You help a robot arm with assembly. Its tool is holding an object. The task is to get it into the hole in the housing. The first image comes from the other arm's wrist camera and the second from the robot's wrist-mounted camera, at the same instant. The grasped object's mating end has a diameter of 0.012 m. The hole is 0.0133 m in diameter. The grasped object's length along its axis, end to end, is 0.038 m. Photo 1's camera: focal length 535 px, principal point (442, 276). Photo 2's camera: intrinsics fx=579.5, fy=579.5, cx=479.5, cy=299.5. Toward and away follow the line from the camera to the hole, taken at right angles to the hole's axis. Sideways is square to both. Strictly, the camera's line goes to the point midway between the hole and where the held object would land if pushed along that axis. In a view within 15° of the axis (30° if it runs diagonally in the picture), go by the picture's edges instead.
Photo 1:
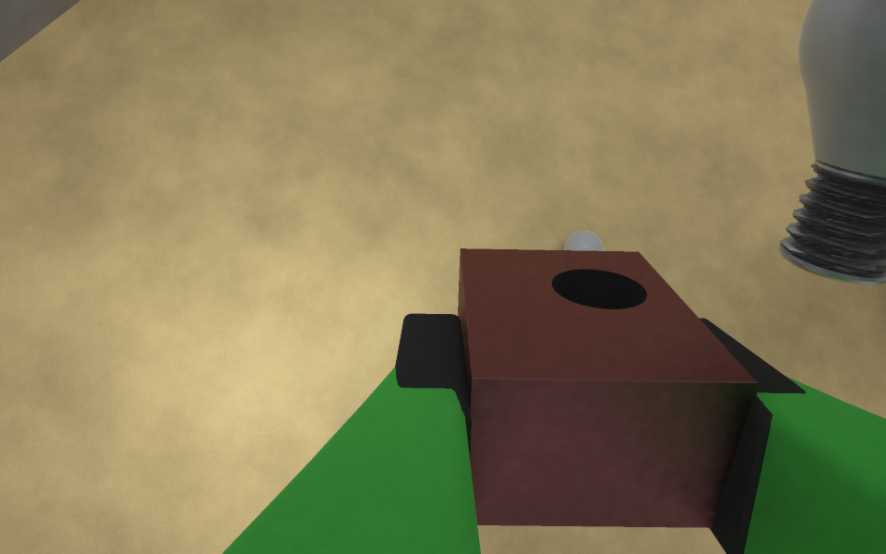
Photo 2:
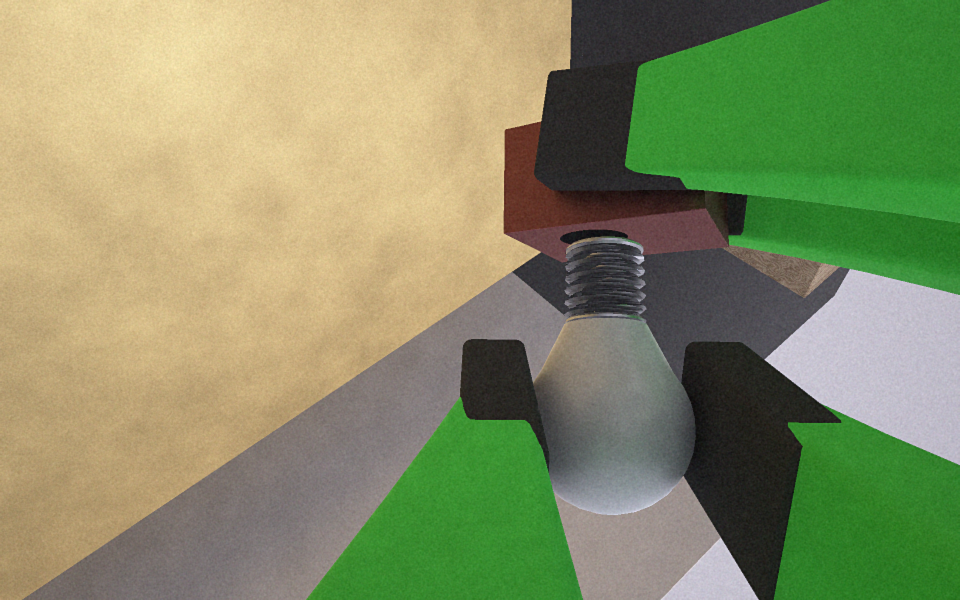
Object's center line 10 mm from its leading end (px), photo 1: (867, 185)
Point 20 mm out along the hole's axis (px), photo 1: (620, 147)
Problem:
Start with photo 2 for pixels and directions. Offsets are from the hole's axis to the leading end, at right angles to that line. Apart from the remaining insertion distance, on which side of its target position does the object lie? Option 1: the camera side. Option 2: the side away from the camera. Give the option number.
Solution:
1
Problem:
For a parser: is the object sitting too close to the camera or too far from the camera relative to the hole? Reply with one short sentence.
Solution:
It is too close to the camera.
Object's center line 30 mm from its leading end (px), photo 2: (606, 451)
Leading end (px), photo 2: (604, 248)
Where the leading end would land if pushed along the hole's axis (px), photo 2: (603, 196)
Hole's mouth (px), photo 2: (593, 238)
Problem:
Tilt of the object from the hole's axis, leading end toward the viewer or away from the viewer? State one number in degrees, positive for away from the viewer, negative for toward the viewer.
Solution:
5.0
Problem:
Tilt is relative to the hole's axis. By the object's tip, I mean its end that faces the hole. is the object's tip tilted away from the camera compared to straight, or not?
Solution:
yes
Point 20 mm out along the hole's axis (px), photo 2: (594, 338)
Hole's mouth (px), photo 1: (598, 287)
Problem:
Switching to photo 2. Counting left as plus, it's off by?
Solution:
-2 mm
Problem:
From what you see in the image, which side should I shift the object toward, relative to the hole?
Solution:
The left
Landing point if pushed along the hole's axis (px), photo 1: (809, 324)
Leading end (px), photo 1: (830, 265)
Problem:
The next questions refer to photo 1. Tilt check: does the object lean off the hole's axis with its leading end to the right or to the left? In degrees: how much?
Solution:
Left, 4.9°
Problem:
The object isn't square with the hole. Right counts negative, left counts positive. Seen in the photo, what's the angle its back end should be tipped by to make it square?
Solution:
4.9°
